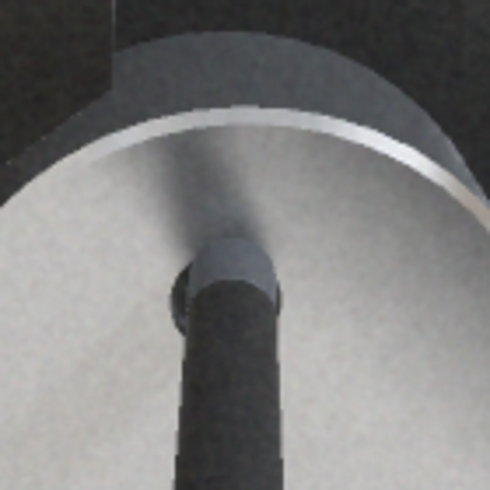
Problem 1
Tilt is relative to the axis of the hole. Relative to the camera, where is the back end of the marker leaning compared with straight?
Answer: Away from the camera
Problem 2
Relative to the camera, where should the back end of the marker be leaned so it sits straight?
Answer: Toward the camera
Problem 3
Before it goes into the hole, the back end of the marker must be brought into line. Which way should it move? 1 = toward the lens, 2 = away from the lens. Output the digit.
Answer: 1
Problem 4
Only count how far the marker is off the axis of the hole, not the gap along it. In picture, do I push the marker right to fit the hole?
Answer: No
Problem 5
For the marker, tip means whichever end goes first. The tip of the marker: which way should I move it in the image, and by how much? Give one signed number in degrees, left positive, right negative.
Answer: 5°
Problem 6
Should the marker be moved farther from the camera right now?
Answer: Yes
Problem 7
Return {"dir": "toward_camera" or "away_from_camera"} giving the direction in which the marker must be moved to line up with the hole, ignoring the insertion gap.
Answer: {"dir": "away_from_camera"}
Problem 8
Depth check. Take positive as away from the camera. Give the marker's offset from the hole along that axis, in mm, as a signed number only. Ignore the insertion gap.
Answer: -4.2
